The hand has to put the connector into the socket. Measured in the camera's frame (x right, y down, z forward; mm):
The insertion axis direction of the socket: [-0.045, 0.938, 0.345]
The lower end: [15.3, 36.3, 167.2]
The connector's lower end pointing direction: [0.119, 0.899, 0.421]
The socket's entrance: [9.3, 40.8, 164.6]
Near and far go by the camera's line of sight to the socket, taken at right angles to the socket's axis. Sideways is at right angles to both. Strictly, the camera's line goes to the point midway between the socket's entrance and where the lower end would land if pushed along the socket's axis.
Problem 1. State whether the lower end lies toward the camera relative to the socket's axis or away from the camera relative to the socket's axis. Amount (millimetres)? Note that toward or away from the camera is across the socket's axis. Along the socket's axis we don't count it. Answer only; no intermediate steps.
Away, 4.6 mm
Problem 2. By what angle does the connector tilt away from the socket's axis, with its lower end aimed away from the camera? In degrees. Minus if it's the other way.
6
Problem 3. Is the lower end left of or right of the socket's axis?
Right
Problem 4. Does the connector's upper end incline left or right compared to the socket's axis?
Left
